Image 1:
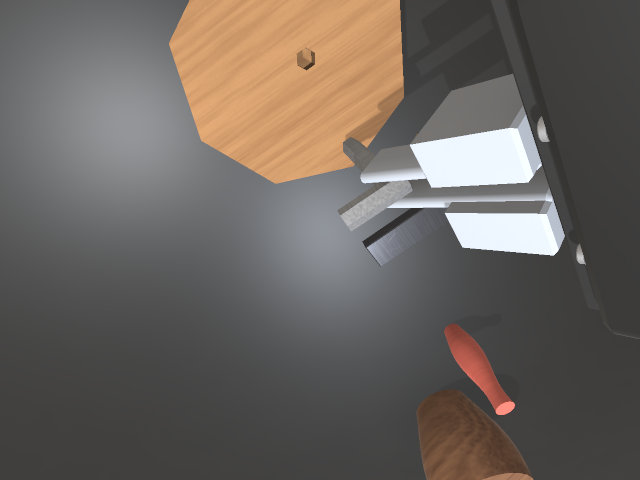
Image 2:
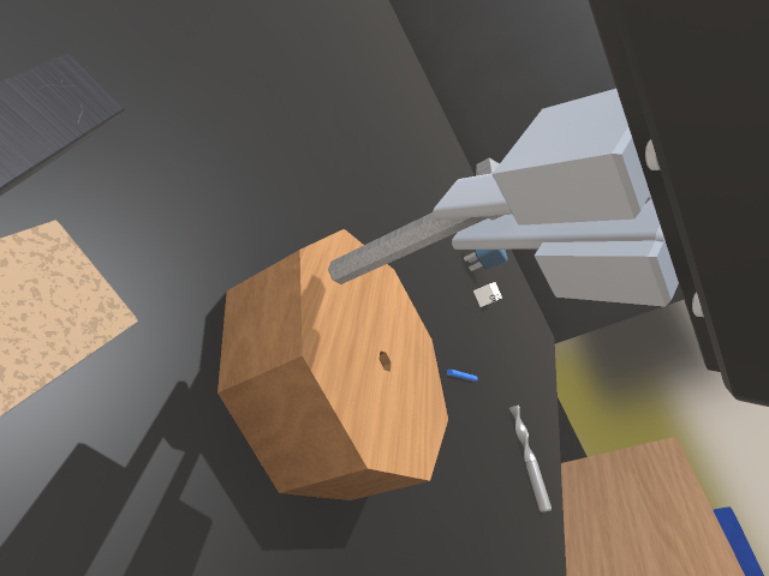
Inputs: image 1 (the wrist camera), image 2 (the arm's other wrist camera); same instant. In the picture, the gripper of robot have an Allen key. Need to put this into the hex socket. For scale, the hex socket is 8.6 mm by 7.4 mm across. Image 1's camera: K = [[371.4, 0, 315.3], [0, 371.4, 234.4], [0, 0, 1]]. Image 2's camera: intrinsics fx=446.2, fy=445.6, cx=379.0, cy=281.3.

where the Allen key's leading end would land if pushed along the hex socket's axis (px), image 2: (320, 281)
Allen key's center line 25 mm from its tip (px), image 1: (366, 161)
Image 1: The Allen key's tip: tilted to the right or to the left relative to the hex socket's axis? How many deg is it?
left, 0.5°
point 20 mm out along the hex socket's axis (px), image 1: (313, 63)
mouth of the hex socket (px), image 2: (385, 361)
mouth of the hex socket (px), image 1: (306, 59)
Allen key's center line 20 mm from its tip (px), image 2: (386, 249)
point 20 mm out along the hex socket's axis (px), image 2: (433, 342)
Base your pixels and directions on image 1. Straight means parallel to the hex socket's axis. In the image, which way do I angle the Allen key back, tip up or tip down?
Tip up
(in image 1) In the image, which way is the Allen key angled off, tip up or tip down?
Tip down
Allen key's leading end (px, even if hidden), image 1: (350, 145)
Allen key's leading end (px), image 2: (334, 273)
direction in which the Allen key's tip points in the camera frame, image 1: [-0.17, -0.45, 0.88]
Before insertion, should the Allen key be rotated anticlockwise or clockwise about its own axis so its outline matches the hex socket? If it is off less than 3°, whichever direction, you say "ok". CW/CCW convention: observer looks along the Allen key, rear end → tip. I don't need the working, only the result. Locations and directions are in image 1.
ok
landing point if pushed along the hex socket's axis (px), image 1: (347, 142)
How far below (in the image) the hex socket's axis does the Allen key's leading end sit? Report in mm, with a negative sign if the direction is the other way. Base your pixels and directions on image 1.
+35.0
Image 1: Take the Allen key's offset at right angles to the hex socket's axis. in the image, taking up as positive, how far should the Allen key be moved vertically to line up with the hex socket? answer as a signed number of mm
+35.0 mm
